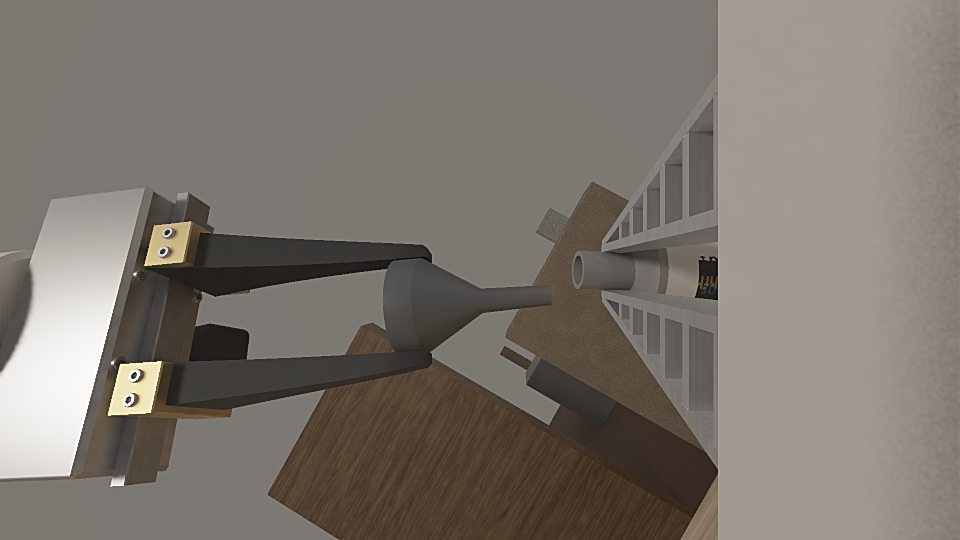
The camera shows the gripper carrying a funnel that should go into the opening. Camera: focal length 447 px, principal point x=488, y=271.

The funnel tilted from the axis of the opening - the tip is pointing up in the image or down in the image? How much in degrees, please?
Up, 7°

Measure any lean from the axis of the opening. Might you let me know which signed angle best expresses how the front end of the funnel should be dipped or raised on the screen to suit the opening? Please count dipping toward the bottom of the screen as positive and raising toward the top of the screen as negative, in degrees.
+7°
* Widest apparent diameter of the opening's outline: 29 px
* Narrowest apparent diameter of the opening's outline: 9 px
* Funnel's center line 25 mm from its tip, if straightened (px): x=482, y=293
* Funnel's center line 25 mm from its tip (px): x=483, y=300
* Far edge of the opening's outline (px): x=573, y=270
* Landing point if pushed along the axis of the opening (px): x=575, y=295
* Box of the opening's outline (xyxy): [573, 255, 582, 284]
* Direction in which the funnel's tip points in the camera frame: [0.99, -0.09, -0.12]
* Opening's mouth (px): x=577, y=270

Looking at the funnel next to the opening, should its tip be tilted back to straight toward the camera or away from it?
Its tip should be tilted back away from the camera.

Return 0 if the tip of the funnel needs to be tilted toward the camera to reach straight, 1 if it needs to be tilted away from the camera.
1
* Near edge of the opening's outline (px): x=582, y=269
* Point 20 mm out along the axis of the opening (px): x=523, y=268

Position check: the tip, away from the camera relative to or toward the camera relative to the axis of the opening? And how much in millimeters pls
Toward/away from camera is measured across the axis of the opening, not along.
Away, 2.0 mm

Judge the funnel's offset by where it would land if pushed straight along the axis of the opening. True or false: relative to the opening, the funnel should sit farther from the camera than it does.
False
